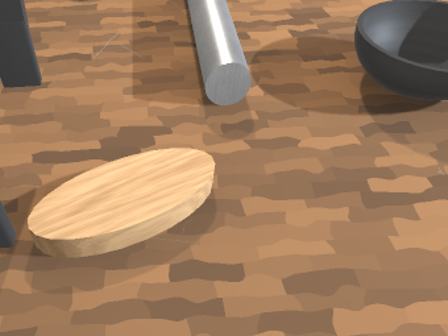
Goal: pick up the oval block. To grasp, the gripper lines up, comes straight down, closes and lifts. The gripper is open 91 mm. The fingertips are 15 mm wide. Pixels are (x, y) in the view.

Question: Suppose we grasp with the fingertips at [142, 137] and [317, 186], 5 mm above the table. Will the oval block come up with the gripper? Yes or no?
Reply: No
